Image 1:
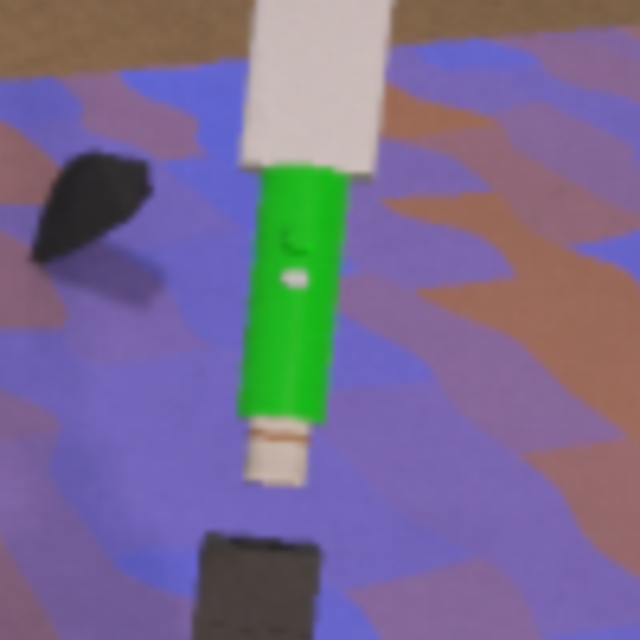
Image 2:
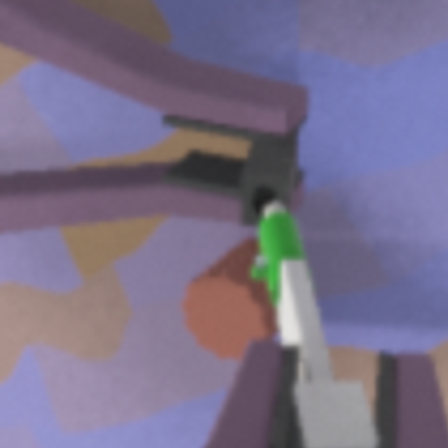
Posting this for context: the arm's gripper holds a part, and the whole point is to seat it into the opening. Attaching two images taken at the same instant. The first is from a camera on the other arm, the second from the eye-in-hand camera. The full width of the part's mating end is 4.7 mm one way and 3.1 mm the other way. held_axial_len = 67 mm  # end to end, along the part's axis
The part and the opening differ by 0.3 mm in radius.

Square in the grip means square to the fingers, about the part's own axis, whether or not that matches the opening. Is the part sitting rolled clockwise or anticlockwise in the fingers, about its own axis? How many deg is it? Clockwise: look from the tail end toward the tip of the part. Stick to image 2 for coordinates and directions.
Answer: Can't tell exactly from this view: probably between 14.0 degrees clockwise and 19.0 degrees anticlockwise. I'd look again from closer, or from another side.
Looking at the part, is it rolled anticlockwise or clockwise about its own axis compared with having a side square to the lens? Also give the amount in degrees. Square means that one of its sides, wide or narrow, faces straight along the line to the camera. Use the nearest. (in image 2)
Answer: Hard to tell from this view: somewhere between 20.0 degrees clockwise and 17.0 degrees anticlockwise. A closer look or another angle would help.
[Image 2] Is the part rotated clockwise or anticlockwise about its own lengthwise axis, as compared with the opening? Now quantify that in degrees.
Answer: Unclear from this view: probably between 16.0 degrees clockwise and 17.0 degrees anticlockwise. A closer look or another angle would help.
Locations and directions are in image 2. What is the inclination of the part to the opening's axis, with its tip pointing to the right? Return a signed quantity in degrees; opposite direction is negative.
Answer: -10.7
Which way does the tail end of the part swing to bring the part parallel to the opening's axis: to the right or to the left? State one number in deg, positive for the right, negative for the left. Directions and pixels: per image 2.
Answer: -10.7
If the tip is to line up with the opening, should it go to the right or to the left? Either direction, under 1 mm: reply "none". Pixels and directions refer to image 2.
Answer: Left
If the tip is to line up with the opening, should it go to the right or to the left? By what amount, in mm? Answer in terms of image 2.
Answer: 2.1 mm left
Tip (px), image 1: (273, 484)
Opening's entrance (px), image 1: (261, 544)
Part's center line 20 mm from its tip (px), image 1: (300, 220)
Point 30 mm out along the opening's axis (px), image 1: (305, 132)
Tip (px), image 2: (275, 216)
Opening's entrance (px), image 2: (264, 201)
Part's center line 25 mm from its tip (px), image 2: (293, 298)
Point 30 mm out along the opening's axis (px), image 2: (243, 296)
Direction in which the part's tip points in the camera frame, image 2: [-0.08, -0.50, 0.86]
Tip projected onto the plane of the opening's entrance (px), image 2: (277, 204)
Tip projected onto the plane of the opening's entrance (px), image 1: (267, 540)
